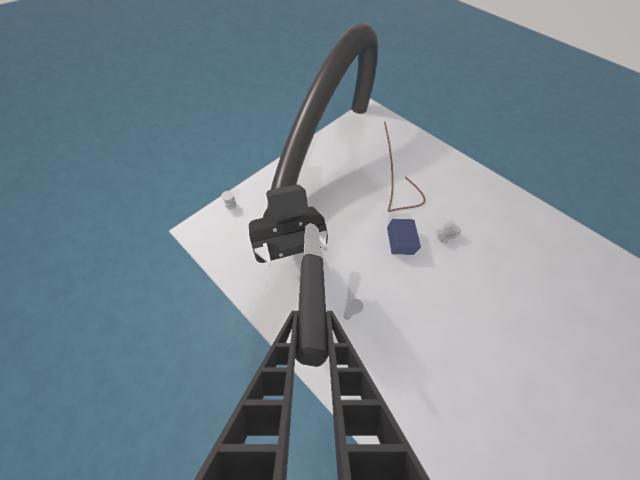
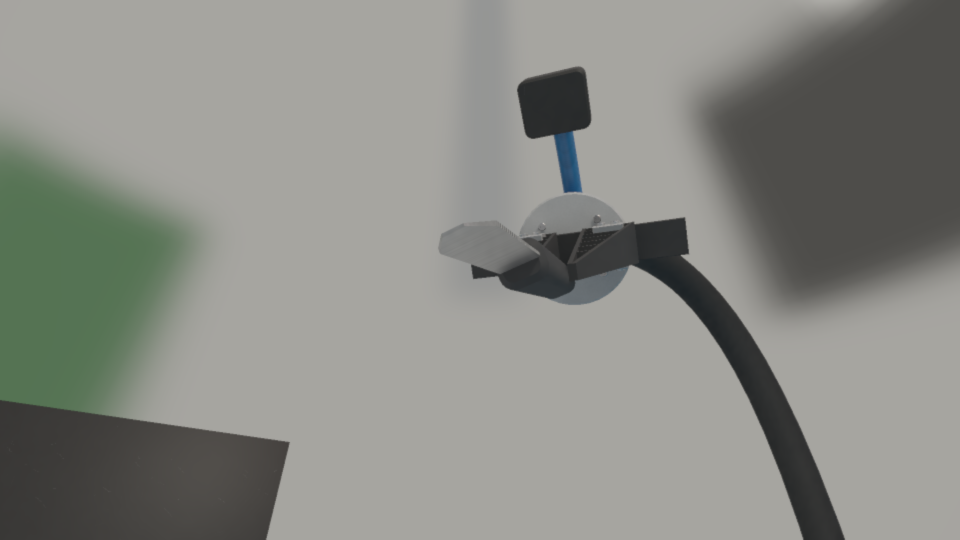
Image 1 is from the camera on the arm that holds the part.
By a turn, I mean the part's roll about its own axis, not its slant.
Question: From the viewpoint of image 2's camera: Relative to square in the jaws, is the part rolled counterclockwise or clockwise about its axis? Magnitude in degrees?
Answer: 17° counterclockwise
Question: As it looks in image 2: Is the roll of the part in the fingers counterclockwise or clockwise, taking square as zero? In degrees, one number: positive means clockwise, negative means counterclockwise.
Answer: -17
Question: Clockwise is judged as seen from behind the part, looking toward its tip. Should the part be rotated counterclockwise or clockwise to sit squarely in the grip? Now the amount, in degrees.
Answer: 17° counterclockwise
